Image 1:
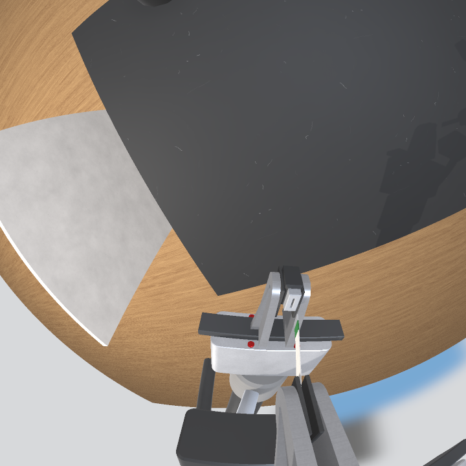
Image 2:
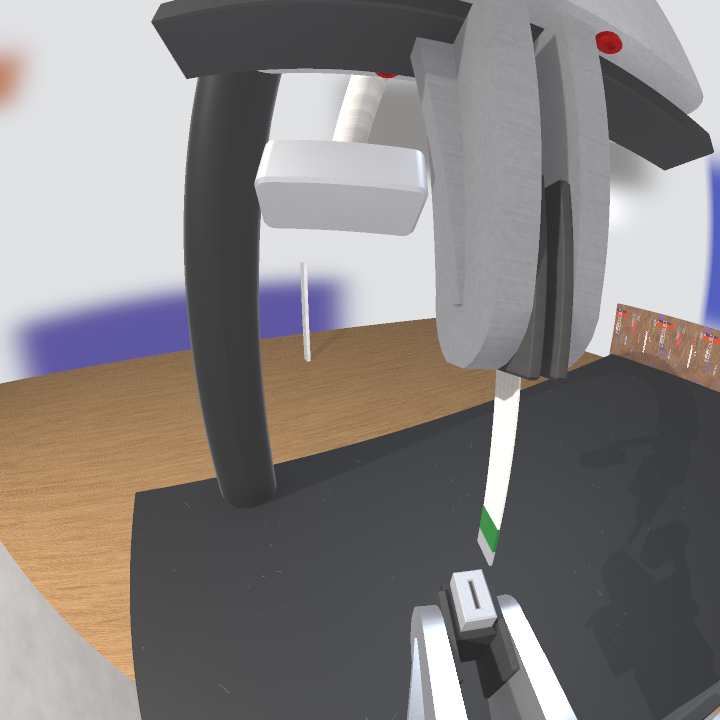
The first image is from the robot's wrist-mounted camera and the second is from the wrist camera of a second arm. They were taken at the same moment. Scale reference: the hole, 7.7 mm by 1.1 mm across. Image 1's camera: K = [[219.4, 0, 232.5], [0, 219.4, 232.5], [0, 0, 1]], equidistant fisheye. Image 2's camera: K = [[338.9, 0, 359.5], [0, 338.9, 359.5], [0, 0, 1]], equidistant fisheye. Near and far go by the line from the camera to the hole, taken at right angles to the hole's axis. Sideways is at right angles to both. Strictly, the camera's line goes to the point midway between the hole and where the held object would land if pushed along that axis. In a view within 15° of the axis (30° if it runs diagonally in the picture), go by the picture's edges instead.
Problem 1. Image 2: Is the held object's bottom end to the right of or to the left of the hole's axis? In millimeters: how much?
left, 1.3 mm

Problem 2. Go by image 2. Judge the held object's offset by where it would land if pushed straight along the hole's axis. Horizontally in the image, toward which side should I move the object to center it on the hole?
The right.

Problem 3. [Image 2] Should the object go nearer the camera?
Yes

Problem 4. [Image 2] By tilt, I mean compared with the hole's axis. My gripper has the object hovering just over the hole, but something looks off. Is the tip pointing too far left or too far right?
Too far right.

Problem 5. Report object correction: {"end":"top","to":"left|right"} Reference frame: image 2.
{"end":"top","to":"right"}
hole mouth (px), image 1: (292,303)
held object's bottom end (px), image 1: (296,318)
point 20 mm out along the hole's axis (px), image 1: (296,334)
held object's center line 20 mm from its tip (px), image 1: (297,351)
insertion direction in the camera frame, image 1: [0.08, -0.52, 0.85]
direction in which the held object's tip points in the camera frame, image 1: [0.15, -0.47, 0.87]
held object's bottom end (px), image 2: (484,552)
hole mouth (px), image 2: (474,593)
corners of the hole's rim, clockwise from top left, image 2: (468,580), (473,579), (481,607), (476,608)
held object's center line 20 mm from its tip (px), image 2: (498,472)
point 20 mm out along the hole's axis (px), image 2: (498,533)
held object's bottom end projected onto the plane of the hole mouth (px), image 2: (472,585)
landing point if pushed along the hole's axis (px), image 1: (293,300)
